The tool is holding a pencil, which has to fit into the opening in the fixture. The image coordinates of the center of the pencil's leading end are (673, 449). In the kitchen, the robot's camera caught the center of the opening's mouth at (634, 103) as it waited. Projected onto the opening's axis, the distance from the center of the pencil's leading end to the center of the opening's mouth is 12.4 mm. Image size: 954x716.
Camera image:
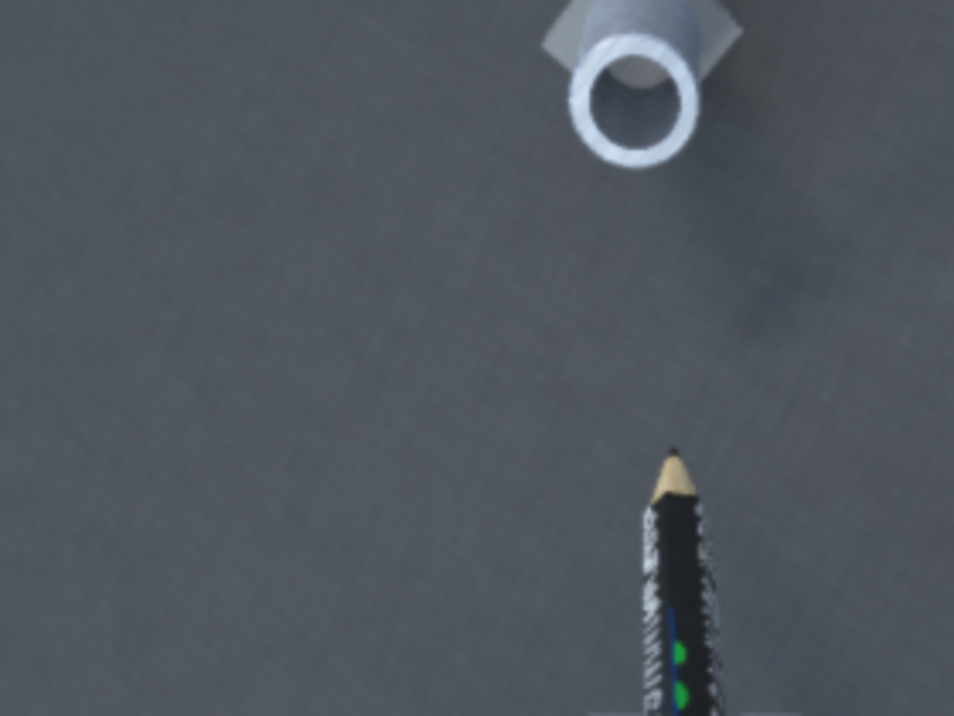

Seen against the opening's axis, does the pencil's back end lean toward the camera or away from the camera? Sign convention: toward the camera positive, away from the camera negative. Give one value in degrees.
1
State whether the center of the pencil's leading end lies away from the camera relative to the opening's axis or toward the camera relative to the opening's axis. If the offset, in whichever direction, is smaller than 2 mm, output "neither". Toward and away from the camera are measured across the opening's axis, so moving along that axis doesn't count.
away
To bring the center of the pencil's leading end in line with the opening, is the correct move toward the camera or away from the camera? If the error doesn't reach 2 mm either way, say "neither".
toward
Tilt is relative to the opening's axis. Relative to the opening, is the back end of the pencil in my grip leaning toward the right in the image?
Yes
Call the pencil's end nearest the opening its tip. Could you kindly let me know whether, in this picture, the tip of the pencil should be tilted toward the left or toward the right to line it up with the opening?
The tip should be tilted toward the right.
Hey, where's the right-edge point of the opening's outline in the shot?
(681, 106)
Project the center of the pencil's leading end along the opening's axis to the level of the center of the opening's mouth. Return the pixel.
(674, 405)
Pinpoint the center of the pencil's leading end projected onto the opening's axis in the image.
(631, 136)
